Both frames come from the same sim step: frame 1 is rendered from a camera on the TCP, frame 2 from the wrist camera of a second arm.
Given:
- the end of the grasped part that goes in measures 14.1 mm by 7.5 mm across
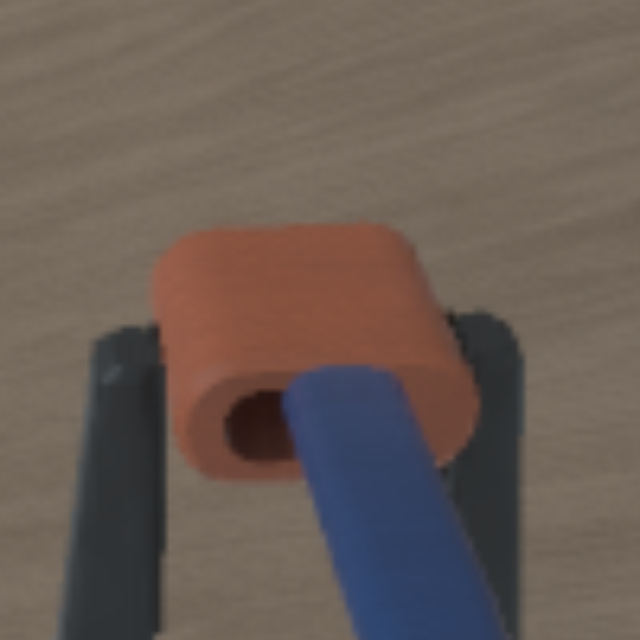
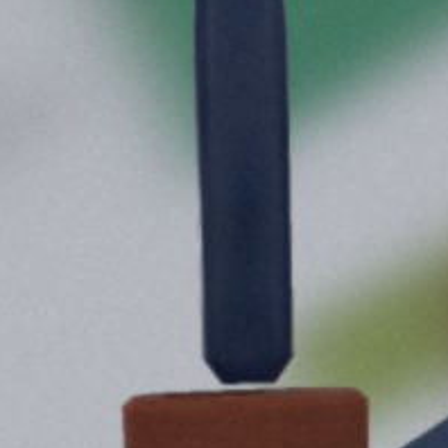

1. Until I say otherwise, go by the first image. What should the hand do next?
Move the grasped part 7 mm left and 4 mm to the far side. Then slide it straight in.
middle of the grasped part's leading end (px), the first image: (337, 383)
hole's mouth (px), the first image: (291, 426)
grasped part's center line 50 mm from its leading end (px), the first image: (425, 617)
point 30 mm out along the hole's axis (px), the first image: (329, 563)
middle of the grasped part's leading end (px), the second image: (248, 383)
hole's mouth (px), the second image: (214, 394)
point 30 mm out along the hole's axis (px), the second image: (206, 187)
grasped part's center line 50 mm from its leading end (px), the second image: (240, 46)
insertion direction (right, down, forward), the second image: [0.03, 0.99, 0.15]
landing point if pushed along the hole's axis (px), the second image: (248, 389)
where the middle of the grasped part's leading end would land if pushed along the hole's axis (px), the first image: (336, 379)

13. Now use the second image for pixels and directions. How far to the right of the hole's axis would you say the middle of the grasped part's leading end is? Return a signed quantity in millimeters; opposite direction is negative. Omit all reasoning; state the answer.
5
